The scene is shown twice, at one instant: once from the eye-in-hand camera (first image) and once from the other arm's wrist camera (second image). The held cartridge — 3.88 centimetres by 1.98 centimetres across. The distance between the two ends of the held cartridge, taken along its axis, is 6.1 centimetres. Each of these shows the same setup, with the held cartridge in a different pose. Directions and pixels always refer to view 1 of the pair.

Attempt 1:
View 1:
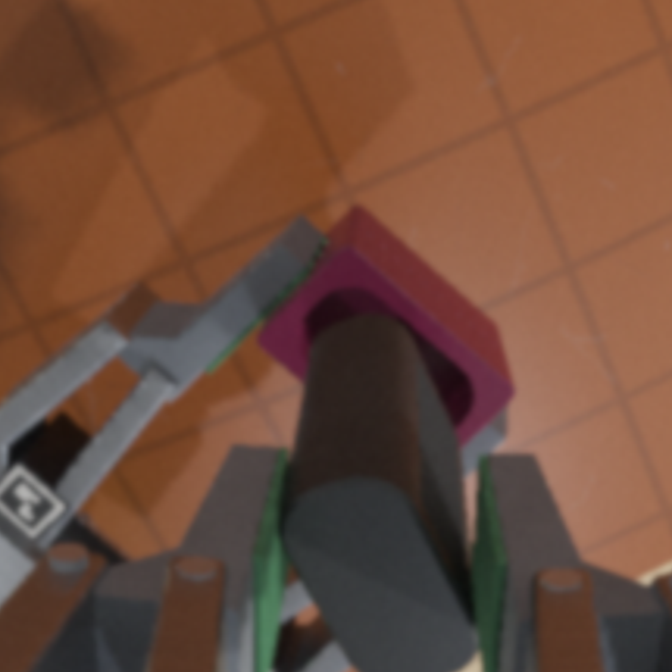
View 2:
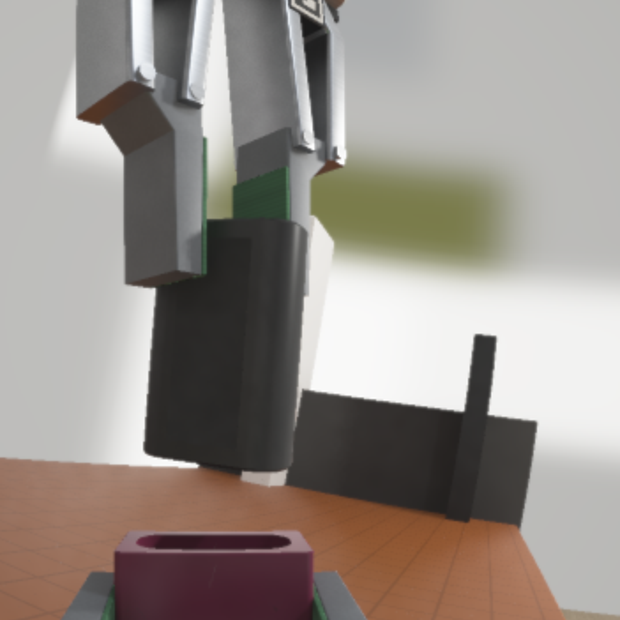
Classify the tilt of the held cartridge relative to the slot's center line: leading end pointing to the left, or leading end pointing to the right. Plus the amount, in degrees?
left, 1 deg
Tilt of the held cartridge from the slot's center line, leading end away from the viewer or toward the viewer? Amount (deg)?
toward, 6 deg
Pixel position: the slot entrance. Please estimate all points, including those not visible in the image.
(386, 368)

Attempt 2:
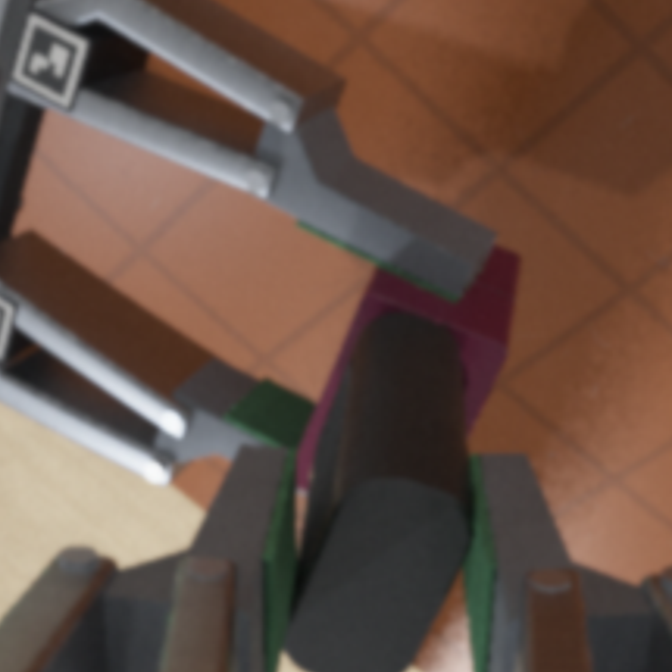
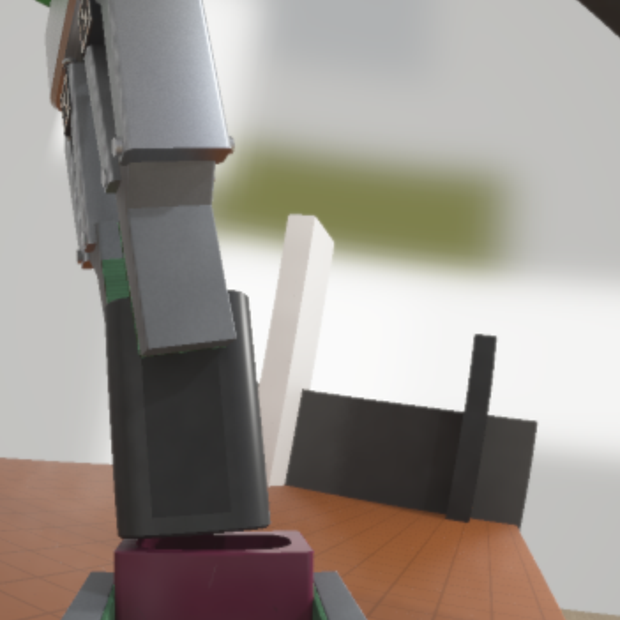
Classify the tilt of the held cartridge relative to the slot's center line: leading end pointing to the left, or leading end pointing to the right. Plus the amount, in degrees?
left, 7 deg
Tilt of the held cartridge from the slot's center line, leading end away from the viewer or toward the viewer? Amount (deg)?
away, 4 deg
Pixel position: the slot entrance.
(392, 421)

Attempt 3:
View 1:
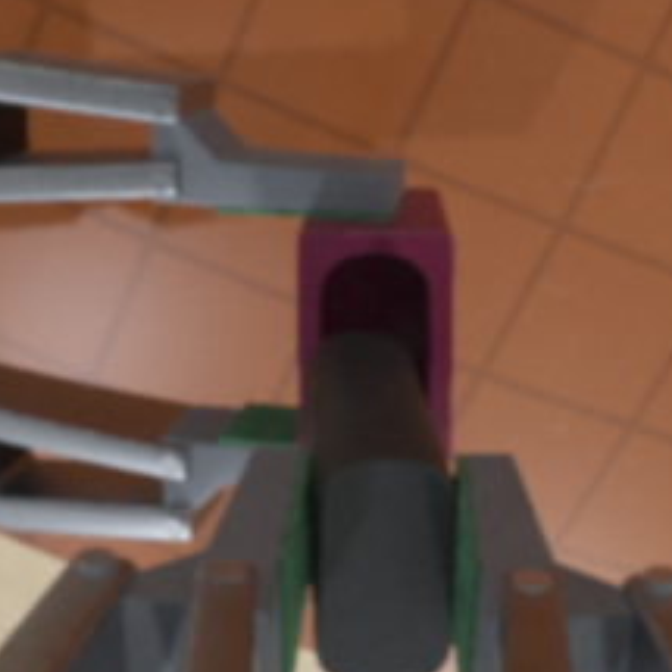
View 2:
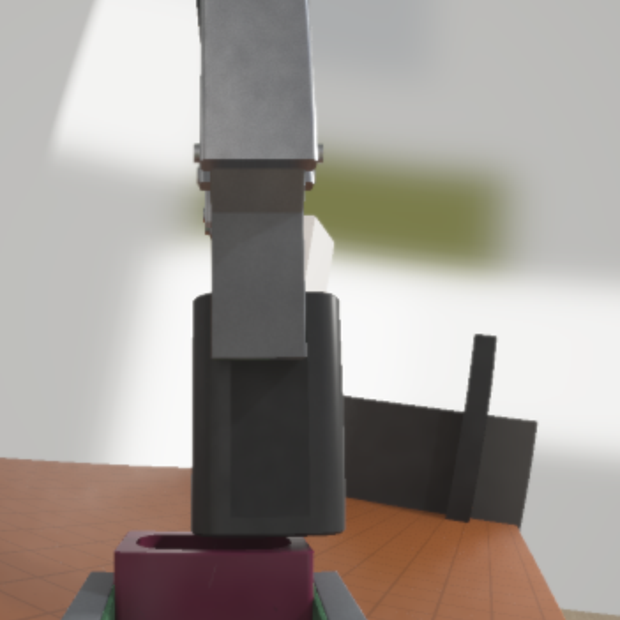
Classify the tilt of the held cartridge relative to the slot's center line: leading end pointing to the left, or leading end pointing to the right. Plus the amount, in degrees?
left, 5 deg
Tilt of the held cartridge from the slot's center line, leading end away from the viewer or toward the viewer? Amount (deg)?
0 deg
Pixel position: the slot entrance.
(375, 355)
